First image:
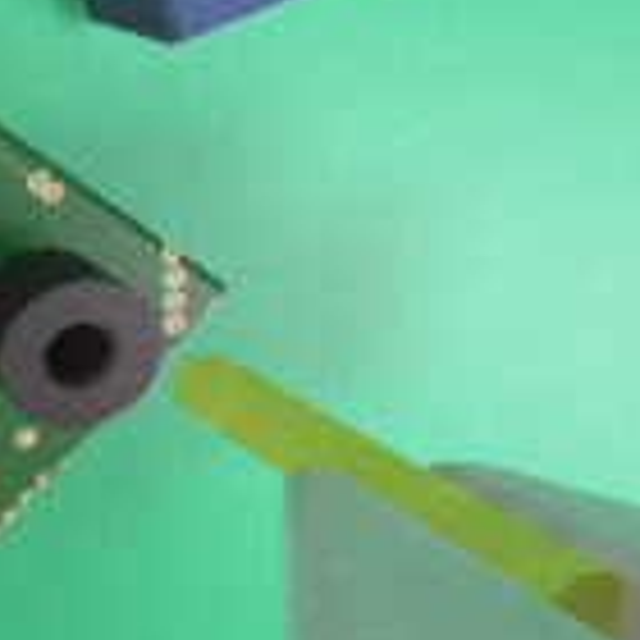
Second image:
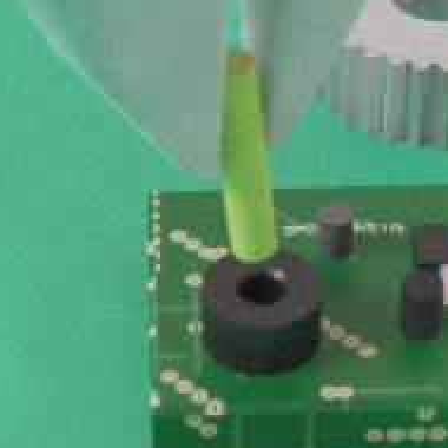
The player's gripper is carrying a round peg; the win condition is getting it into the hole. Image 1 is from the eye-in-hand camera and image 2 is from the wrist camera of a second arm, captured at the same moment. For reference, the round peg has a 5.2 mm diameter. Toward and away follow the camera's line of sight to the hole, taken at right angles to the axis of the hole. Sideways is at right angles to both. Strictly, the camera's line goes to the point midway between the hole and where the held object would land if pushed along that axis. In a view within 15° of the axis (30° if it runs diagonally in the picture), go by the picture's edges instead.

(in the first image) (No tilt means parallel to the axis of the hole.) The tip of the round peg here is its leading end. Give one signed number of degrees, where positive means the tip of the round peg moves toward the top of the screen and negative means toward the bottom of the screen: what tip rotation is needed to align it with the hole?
5

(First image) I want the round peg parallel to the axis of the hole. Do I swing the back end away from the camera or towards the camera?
towards

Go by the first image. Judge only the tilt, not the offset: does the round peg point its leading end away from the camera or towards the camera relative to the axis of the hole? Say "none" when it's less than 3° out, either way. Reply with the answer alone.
towards

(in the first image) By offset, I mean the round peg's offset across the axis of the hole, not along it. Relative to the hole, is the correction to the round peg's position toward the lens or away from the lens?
Toward the lens

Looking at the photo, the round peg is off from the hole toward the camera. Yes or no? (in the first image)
No
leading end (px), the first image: [199, 380]
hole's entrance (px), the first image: [80, 356]
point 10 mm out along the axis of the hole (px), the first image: [147, 413]
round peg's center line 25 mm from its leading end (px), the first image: [534, 582]
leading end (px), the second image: [254, 245]
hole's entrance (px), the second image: [262, 286]
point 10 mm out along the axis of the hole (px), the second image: [263, 221]
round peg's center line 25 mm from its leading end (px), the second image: [232, 81]
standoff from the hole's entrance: 10.1 mm
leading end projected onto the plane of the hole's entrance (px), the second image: [254, 311]
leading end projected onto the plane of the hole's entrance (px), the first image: [125, 325]
